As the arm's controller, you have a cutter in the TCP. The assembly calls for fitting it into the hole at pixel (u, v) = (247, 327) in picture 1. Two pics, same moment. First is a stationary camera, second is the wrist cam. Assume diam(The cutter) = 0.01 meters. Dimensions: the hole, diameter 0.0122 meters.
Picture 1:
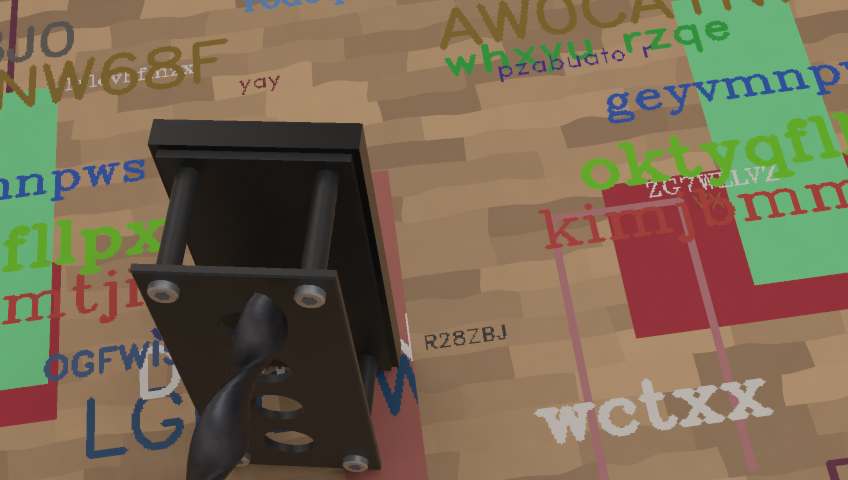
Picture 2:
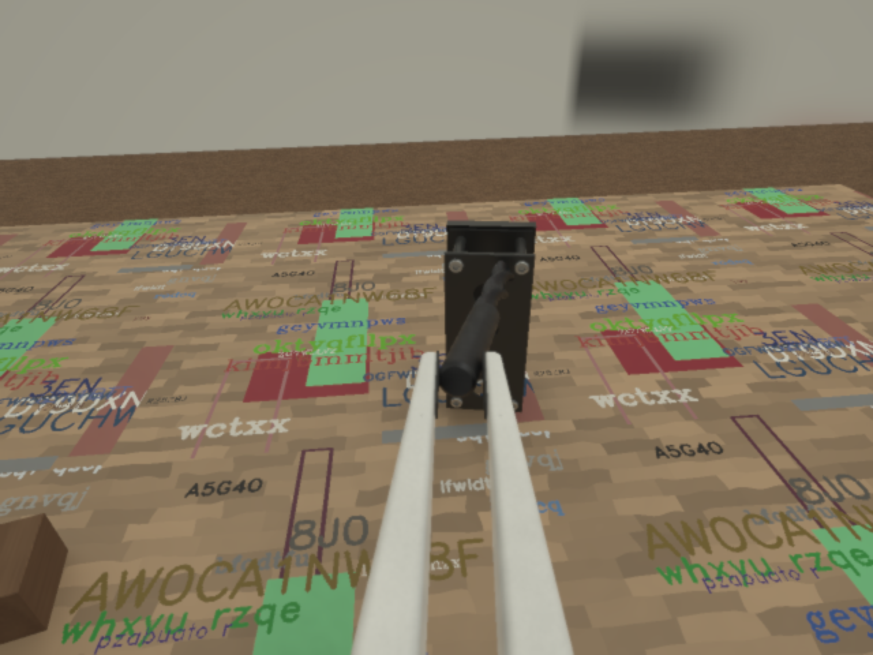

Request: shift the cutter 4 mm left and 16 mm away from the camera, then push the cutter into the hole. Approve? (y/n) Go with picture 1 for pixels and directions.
No. Tilt the cutter's back end 9° right and 10° away from the camera, pivoting on its leading end. Then make that move, and slide it straight in.
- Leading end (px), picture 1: (270, 309)
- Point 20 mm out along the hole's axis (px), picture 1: (232, 418)
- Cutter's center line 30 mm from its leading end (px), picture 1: (222, 436)
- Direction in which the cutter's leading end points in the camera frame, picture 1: [0.20, -0.71, 0.68]
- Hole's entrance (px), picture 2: (486, 295)
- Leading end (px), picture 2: (504, 271)
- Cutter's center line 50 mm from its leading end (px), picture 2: (488, 307)
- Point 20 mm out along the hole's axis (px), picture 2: (485, 318)
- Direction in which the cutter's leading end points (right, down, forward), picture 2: [0.23, -0.35, 0.91]
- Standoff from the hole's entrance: 4 mm
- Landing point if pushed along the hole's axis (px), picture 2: (504, 267)
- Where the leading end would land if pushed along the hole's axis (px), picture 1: (273, 292)

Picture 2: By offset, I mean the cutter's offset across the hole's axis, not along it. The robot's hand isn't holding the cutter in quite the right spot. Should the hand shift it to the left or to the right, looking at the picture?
It should shift it to the left.
